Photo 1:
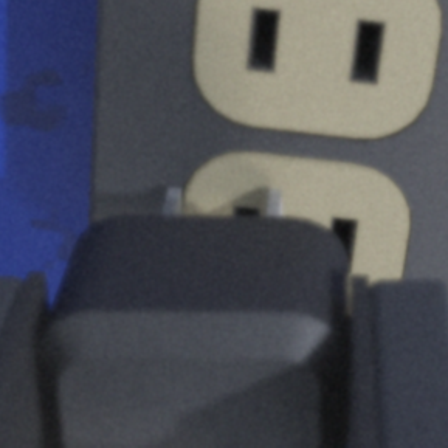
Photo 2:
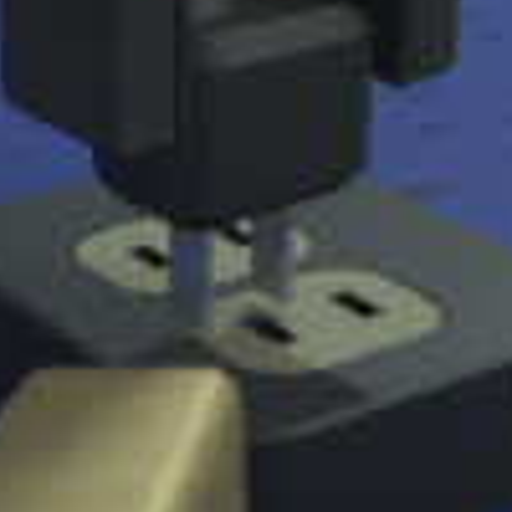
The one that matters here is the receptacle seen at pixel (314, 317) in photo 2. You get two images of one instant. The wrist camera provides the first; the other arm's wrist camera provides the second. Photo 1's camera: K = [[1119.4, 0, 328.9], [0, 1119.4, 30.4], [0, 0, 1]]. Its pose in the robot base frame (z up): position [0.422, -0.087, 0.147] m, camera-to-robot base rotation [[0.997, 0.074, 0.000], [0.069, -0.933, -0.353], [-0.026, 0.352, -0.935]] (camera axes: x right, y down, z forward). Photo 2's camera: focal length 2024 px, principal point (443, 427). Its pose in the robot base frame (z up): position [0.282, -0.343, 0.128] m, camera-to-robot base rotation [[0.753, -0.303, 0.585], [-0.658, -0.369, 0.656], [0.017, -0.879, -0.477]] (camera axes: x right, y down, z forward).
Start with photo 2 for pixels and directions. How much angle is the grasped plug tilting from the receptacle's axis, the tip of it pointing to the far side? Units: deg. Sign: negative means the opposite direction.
1
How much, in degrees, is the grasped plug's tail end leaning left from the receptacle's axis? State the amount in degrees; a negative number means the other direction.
-2
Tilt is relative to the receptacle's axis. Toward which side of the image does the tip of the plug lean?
Left
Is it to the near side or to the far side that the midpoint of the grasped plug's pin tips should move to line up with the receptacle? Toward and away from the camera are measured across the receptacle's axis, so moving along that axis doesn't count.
far side
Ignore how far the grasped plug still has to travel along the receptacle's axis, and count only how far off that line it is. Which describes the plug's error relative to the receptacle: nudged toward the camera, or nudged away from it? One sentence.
It's nudged toward the camera.
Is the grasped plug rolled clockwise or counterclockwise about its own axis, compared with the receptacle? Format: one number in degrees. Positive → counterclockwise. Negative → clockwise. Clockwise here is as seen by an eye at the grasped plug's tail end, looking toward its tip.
6
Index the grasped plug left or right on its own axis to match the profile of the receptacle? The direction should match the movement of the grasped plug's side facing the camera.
left
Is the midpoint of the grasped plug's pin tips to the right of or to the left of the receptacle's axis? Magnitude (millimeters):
left, 10 mm
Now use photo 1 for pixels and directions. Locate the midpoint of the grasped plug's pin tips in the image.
(226, 208)
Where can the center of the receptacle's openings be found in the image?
(292, 240)
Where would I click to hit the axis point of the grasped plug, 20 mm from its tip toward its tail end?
(210, 304)
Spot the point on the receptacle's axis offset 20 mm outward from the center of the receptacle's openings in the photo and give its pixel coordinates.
(282, 333)
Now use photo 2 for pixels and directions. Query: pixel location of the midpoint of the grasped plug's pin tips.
(231, 310)
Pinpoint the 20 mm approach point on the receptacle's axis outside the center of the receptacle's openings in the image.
(311, 163)
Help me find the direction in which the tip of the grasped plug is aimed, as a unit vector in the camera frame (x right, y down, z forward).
[-0.06, 0.87, 0.48]
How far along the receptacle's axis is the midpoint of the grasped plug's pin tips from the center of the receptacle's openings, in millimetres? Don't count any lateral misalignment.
2 mm
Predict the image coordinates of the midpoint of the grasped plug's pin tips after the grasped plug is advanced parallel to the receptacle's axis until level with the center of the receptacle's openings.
(232, 322)
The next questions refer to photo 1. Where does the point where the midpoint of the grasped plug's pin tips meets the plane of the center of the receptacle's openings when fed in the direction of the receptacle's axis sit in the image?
(227, 201)
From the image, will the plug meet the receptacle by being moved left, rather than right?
No
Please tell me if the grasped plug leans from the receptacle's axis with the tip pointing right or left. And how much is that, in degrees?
left, 2 deg
